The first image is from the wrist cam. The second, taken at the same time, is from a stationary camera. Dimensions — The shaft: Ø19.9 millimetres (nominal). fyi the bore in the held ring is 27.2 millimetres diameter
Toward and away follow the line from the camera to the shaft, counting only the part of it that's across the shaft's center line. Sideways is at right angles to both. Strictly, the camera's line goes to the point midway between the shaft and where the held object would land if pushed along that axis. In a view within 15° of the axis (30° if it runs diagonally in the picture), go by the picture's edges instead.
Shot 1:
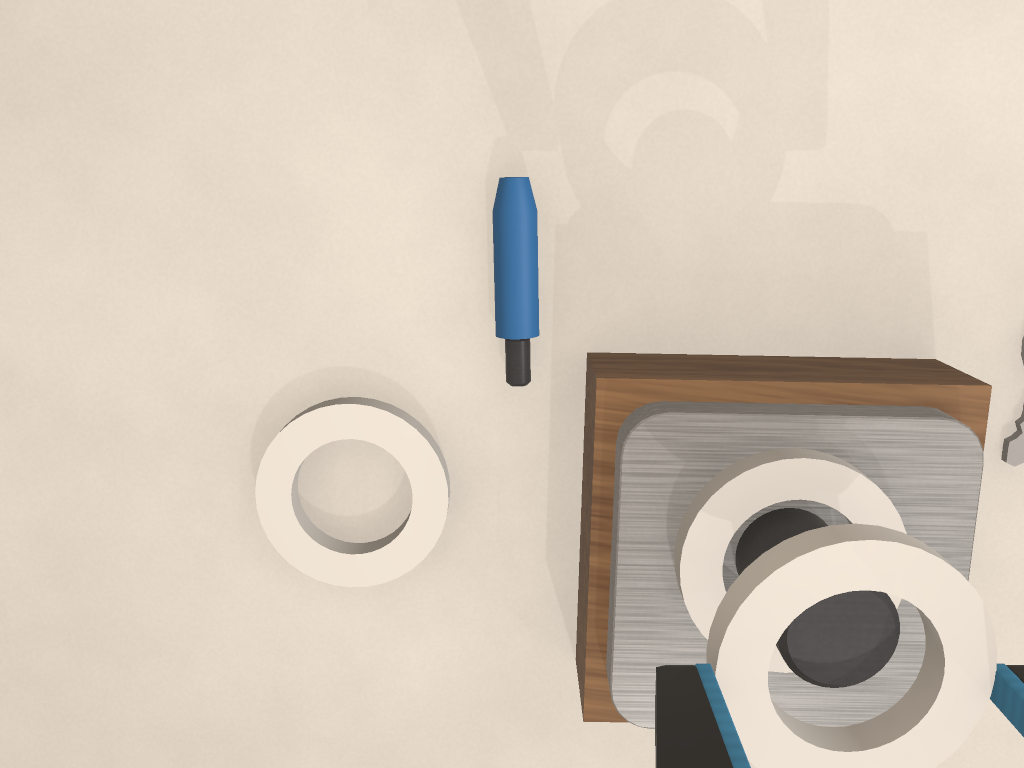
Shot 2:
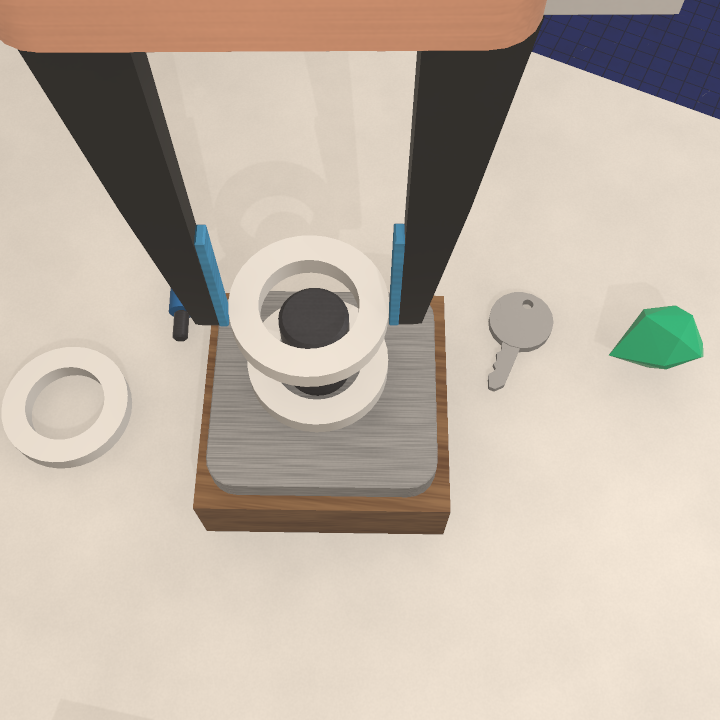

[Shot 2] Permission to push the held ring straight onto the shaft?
Yes. It's lined up and straight, so guide it straight on.

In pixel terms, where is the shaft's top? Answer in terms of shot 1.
x=841, y=636

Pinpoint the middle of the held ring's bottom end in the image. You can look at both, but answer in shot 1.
x=840, y=650

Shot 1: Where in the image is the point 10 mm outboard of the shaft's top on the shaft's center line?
x=862, y=667

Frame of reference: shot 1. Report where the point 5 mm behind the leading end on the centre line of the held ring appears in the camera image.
x=852, y=666

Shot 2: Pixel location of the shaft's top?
x=313, y=316

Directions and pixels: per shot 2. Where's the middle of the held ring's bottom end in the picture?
x=309, y=315

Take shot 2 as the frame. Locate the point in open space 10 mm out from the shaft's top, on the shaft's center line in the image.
x=311, y=298

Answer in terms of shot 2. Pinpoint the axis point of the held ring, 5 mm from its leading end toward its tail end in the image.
x=309, y=306

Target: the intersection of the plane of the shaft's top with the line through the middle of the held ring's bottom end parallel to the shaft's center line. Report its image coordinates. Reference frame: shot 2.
x=310, y=320

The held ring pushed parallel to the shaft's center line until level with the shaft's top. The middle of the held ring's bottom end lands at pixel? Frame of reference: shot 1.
x=835, y=642
